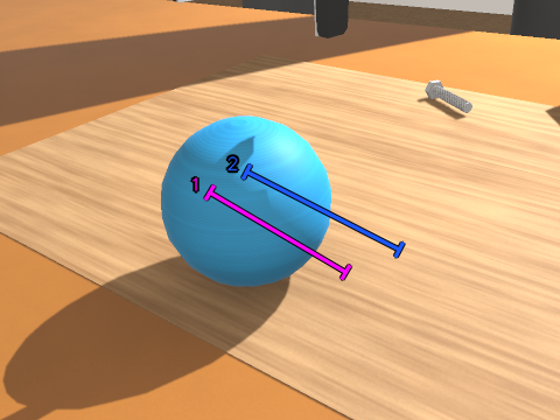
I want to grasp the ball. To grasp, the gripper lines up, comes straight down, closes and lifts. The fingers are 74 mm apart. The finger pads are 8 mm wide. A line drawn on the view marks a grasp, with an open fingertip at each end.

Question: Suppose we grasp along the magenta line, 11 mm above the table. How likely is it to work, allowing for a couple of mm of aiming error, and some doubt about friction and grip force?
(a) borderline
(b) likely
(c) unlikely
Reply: b
